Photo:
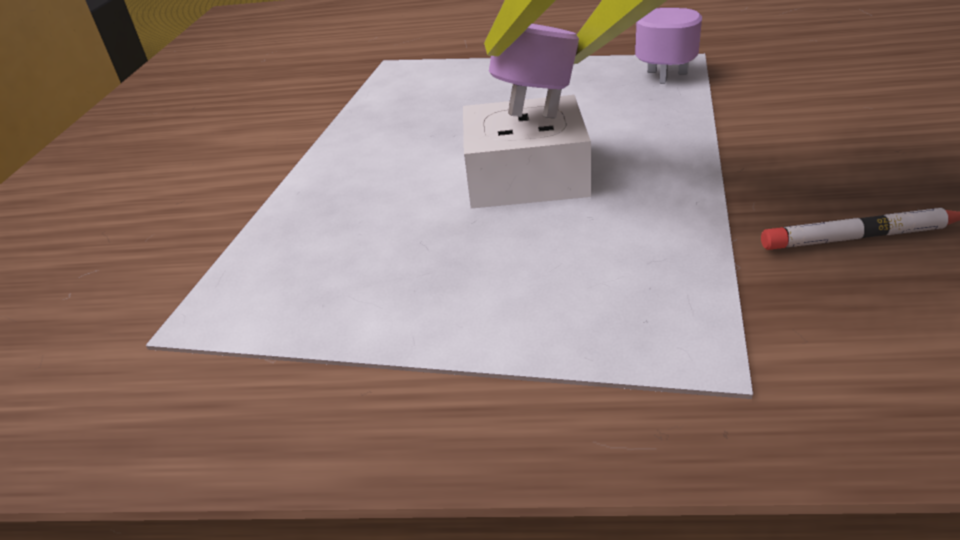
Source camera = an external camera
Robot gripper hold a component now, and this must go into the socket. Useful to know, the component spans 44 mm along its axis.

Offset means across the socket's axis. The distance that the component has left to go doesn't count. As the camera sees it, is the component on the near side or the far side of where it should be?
the near side
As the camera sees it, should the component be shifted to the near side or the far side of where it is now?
the far side
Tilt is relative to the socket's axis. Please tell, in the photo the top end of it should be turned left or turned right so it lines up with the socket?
left
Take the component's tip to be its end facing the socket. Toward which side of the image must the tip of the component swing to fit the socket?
Right
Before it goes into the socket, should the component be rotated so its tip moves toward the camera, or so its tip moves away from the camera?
It should be rotated so its tip moves away from the camera.
